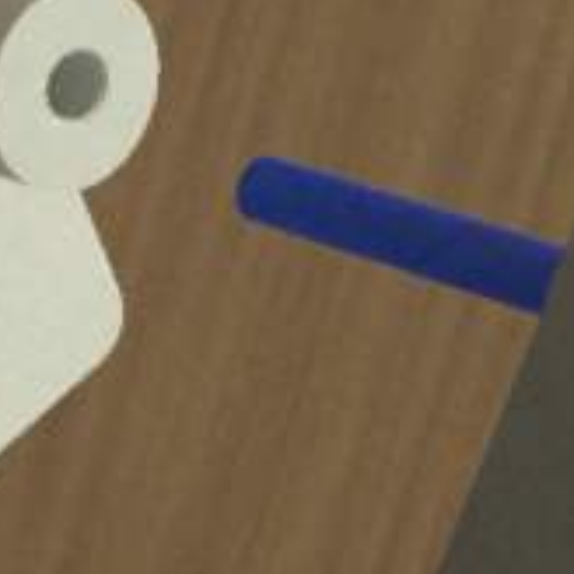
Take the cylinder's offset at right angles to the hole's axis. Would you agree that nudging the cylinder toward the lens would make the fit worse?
No

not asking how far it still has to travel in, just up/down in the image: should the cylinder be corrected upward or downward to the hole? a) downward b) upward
b

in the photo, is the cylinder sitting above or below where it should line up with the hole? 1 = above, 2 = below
2
